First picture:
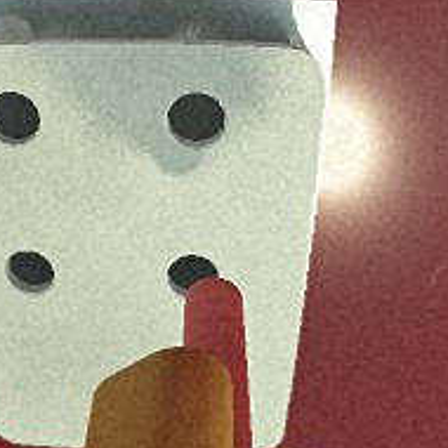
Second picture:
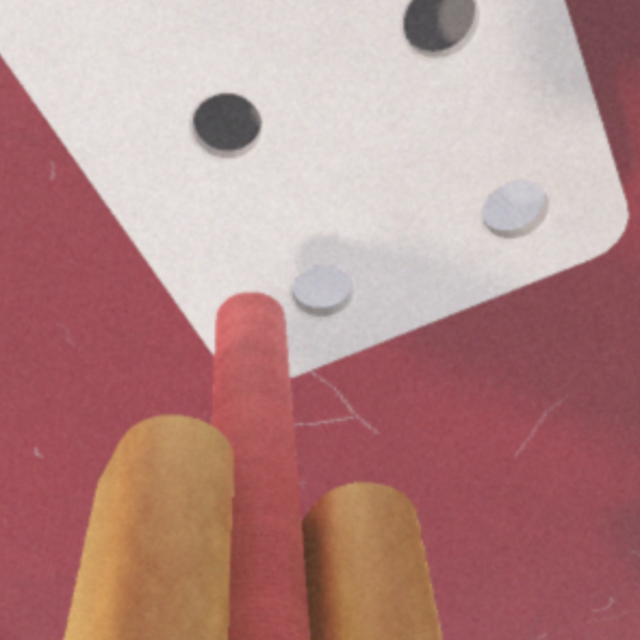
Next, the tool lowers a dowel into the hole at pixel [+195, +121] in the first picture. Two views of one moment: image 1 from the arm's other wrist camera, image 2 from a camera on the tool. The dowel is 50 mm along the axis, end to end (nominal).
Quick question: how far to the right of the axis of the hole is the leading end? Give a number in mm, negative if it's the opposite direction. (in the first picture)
+3.6
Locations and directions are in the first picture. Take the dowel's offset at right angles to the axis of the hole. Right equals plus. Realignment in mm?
-3.6 mm
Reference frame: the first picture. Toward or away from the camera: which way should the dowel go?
Toward the camera
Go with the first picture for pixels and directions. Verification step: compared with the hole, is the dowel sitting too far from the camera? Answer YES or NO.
YES
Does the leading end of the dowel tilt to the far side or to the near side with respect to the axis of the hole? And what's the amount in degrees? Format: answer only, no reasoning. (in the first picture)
2 deg to the far side
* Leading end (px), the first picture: x=213, y=301
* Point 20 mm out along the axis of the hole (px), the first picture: x=193, y=167
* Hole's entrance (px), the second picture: x=323, y=293
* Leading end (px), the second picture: x=250, y=319
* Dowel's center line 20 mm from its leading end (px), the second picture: x=252, y=428
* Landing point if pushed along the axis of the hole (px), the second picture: x=250, y=214
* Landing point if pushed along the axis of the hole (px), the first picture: x=213, y=215
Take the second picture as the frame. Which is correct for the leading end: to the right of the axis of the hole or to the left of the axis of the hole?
Left
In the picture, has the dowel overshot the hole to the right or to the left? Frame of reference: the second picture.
It has overshot to the left.
